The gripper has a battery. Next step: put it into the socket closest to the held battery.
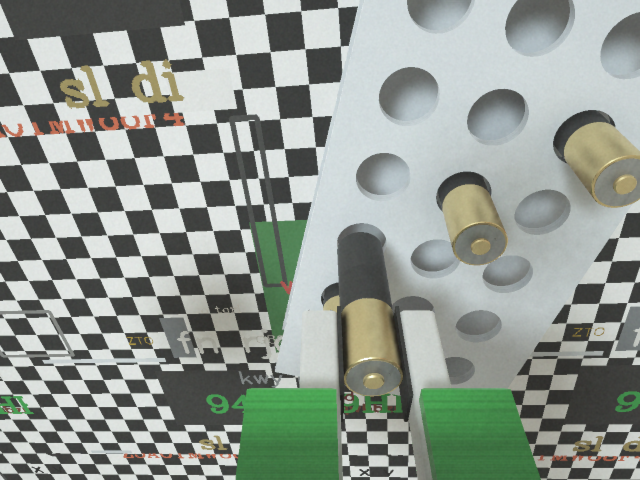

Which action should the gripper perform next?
Tilt the battery's tail end 4 degrees to the left, pivoting on its tip. Move the battery 3.0 mm away from the viewer. Then slide it straight in.

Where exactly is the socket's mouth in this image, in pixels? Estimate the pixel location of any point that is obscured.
(361, 243)

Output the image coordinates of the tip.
(359, 249)

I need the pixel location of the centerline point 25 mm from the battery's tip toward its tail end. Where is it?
(365, 304)

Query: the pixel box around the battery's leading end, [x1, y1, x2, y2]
[337, 231, 382, 267]

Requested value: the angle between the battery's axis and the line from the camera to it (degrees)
38 degrees

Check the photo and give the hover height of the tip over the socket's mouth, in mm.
7.2 mm

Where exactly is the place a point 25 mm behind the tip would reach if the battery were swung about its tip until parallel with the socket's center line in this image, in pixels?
(359, 303)

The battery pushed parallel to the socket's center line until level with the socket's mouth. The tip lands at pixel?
(359, 236)
